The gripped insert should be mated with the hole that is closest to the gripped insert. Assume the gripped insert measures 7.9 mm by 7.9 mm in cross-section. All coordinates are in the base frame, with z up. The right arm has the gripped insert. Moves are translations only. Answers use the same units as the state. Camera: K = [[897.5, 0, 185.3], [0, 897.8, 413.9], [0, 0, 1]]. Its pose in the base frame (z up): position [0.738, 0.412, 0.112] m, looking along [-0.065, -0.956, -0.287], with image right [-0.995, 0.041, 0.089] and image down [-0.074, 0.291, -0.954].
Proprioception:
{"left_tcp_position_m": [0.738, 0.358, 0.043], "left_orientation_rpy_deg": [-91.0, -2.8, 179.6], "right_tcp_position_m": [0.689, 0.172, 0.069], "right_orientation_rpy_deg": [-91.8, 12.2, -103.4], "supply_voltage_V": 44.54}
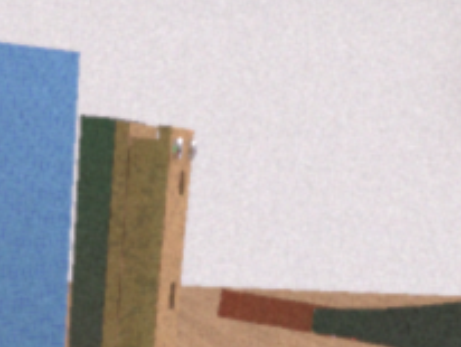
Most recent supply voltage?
44.54 V
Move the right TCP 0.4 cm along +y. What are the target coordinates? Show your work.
Now at [0.689, 0.172, 0.069]
Move by [0.000, 0.004, 0.000]
x: 0.689 + 0.000 = 0.689
y: 0.172 + 0.004 = 0.176
z: 0.069 + 0.000 = 0.069
Final answer: [0.689, 0.176, 0.069]
